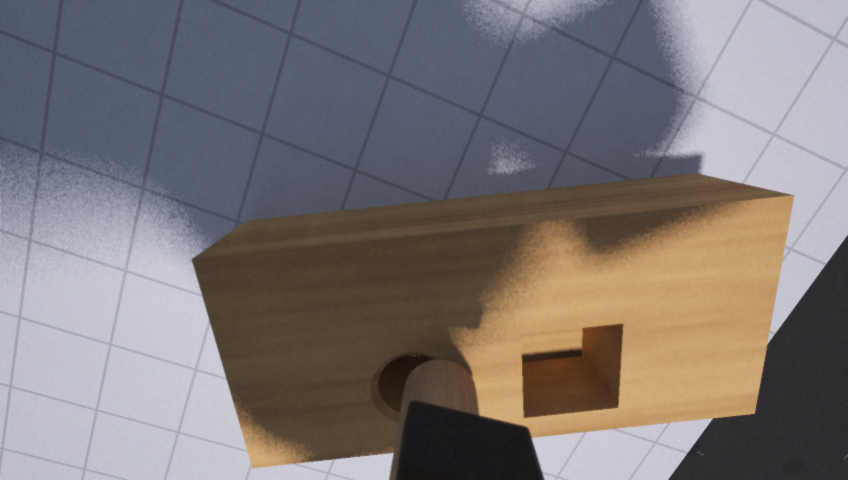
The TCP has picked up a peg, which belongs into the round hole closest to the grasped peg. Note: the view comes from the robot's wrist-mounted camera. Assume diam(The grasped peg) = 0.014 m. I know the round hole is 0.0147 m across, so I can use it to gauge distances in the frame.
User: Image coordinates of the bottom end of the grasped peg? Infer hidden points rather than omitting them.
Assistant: (440, 392)

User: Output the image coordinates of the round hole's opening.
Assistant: (413, 389)

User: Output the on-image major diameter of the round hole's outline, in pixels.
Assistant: 73

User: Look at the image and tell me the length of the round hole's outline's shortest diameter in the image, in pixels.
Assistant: 61

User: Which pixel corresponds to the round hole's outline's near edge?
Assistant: (411, 358)

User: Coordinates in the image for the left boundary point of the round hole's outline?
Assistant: (377, 392)

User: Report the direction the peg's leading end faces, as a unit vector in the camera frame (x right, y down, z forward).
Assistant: [0.05, -0.20, 0.98]

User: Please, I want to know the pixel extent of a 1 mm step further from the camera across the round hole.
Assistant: 4.2

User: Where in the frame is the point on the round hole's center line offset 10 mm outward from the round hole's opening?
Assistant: (414, 426)

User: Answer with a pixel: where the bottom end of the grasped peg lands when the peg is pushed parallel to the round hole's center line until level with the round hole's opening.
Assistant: (438, 381)

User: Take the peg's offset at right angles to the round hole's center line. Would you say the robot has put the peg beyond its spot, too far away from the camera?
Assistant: No

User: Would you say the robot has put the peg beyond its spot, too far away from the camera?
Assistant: No

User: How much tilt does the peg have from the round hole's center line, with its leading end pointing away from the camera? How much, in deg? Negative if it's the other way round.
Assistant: 6

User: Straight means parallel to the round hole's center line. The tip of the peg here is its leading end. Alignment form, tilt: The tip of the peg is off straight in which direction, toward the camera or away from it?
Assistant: The tip is off straight by 6° away from the camera.

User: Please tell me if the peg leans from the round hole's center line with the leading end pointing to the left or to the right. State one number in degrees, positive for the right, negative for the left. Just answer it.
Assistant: 5
